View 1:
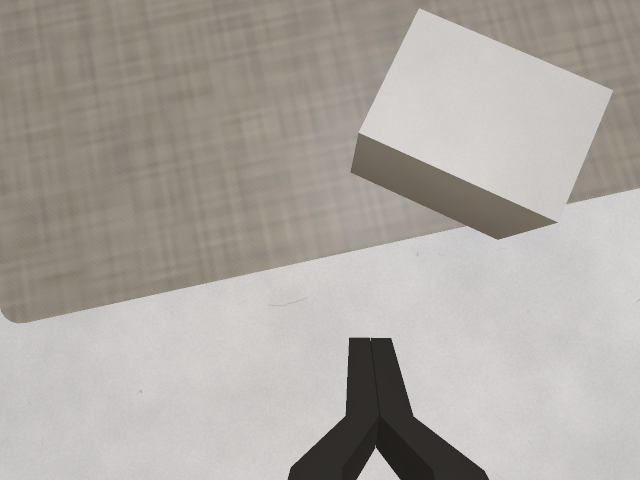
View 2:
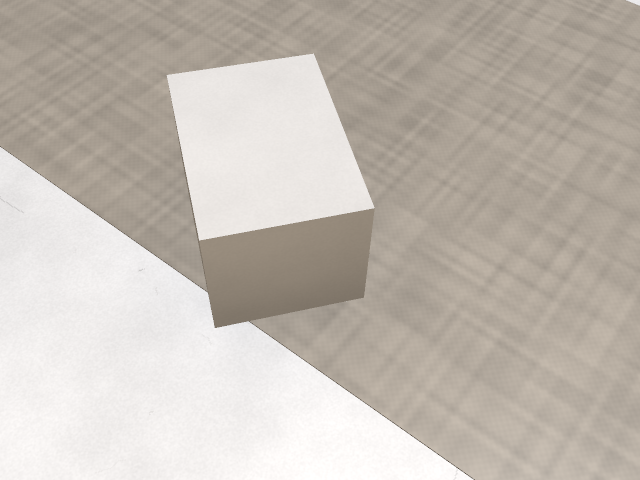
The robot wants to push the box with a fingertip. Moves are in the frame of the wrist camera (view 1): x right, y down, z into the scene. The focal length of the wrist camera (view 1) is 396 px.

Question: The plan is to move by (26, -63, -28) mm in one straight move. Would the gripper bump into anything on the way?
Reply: No
